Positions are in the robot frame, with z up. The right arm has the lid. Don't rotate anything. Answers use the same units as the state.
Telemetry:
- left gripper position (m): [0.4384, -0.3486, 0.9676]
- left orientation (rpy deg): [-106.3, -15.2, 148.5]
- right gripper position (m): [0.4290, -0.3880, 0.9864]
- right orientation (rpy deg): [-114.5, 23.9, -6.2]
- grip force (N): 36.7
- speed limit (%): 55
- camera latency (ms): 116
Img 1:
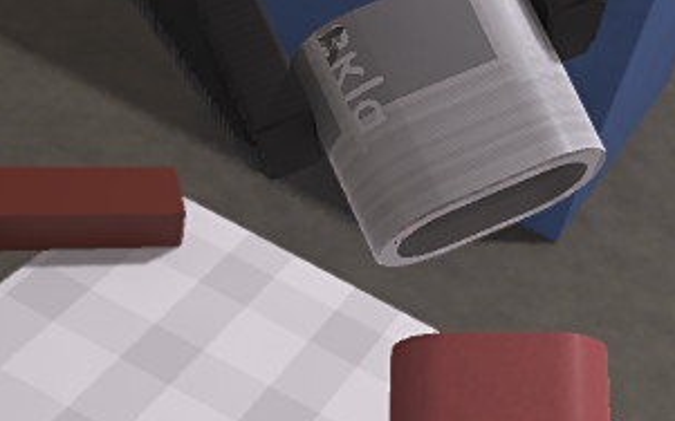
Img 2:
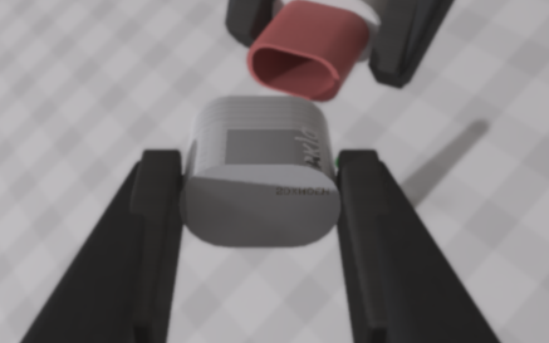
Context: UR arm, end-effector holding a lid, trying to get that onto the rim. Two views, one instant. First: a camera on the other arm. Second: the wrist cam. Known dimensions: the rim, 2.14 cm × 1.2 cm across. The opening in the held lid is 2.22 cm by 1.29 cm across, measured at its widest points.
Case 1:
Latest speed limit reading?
55%

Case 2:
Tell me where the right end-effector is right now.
[0.4290, -0.3880, 0.9864]
